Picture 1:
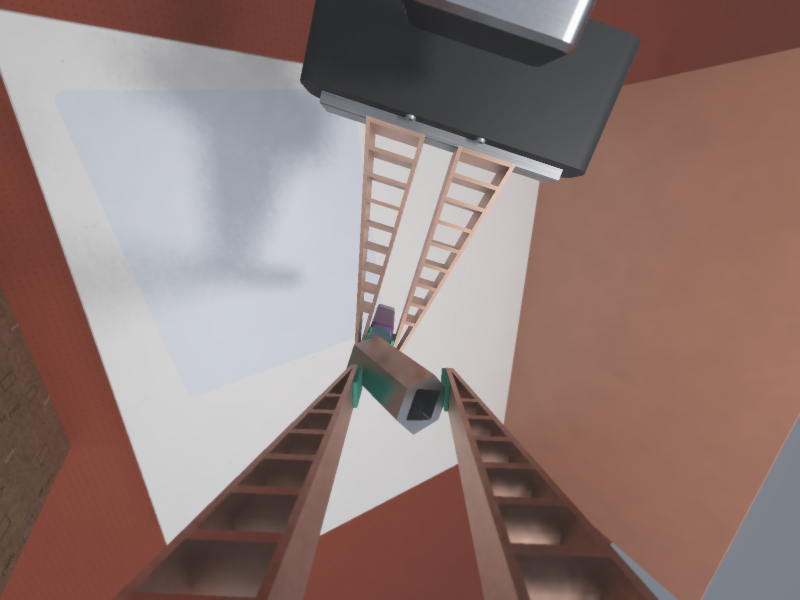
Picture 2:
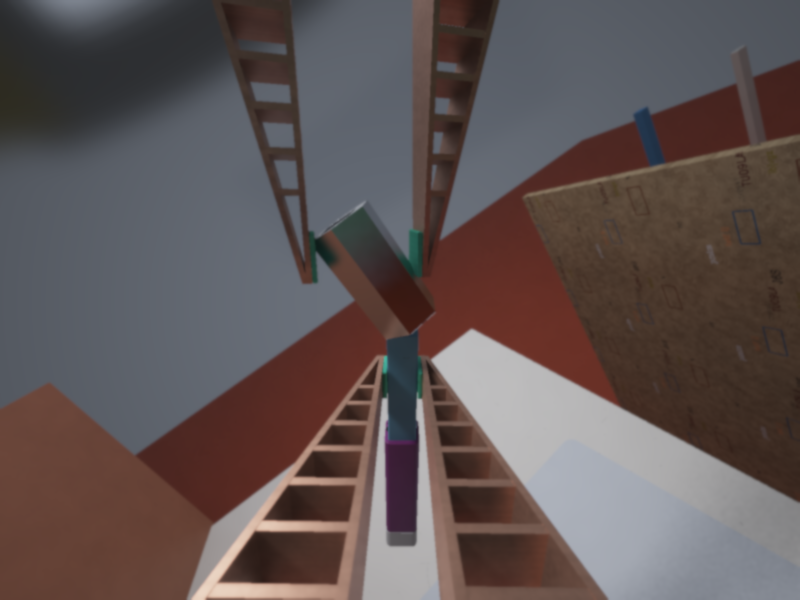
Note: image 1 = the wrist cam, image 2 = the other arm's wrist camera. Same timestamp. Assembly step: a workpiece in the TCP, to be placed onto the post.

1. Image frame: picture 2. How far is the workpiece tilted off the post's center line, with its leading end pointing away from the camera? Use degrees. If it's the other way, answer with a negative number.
3
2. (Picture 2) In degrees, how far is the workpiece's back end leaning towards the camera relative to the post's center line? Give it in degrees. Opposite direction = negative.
3
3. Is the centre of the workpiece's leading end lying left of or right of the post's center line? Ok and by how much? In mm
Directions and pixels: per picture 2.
Right, 3.2 mm
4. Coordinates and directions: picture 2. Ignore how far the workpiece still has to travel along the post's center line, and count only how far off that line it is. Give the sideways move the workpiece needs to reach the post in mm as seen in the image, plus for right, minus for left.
-3.2 mm
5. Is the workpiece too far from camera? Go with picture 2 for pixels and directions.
No
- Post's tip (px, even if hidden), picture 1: (374, 361)
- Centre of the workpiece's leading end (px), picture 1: (369, 358)
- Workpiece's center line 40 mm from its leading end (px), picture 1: (415, 397)
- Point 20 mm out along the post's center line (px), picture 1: (371, 376)
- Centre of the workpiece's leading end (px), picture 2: (410, 318)
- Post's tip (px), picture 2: (402, 329)
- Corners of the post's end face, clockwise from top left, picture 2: (387, 322), (417, 322), (418, 337), (386, 336)
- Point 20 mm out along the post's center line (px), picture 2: (402, 283)
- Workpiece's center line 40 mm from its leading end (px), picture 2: (349, 234)
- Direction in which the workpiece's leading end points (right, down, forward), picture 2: [0.55, 0.76, 0.34]
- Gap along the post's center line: 6.5 mm
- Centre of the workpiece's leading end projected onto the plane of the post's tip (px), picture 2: (410, 333)
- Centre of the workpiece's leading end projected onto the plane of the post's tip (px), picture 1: (370, 354)
